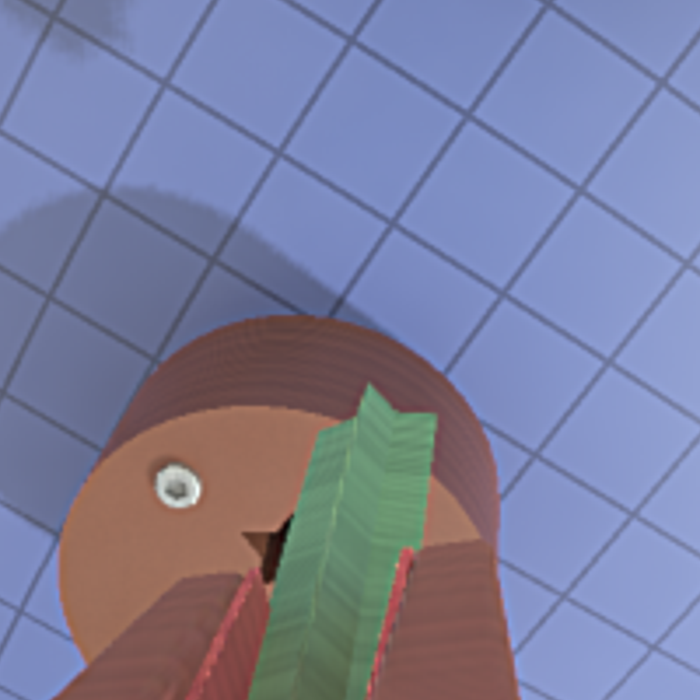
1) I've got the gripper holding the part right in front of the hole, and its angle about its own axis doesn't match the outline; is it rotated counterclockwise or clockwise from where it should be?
It's rotated 20° counterclockwise from where it should be.

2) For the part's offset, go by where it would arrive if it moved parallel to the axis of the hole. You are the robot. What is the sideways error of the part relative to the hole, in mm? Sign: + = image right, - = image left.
+6.7 mm

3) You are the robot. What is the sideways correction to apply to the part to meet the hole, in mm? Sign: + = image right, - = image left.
-6.7 mm

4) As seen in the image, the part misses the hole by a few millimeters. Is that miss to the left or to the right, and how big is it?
To the right, 6.7 mm

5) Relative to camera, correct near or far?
Far

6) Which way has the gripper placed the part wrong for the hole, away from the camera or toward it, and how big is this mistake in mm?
Toward the camera, 30.2 mm.

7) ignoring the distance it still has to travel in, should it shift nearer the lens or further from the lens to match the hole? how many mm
further from the lens, 30.2 mm
